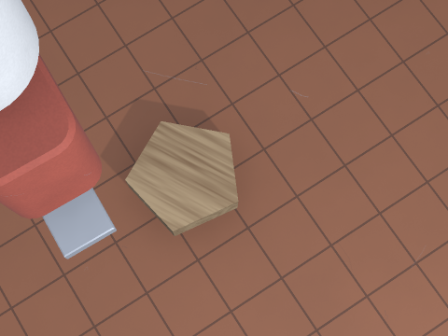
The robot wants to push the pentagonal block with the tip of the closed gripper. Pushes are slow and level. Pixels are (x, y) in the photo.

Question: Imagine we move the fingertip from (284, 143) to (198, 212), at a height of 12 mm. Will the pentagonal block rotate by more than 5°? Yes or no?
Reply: Yes
